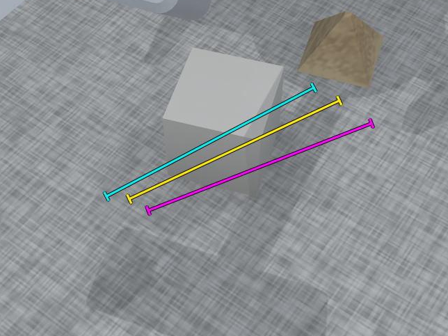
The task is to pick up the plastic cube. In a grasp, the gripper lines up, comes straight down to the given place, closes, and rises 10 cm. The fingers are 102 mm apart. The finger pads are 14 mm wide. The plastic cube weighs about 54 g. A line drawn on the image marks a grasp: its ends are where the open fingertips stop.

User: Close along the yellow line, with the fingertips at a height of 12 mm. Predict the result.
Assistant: It slips out as the fingers close.
